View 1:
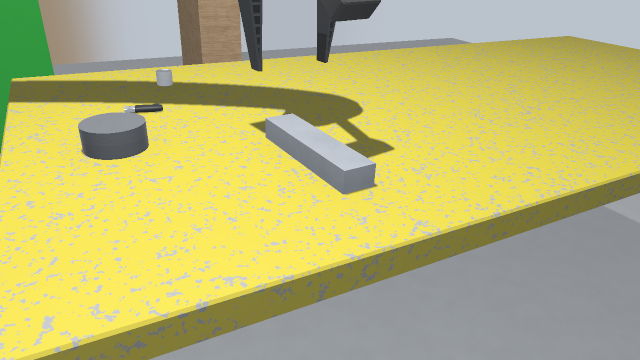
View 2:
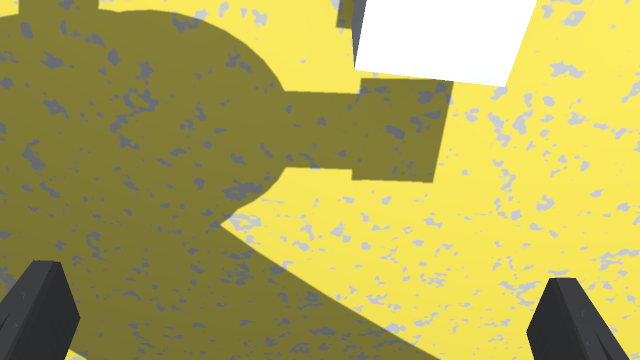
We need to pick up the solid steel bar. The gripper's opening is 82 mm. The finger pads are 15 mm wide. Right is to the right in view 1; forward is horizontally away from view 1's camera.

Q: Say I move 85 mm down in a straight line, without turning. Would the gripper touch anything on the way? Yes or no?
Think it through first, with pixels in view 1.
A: Path of the gripper's tip: (290, 65) to (290, 137)
Height above the table: 72 mm to -14 mm
After 72 mm, a finger hits the table at (256, 131).
Answer: Yes
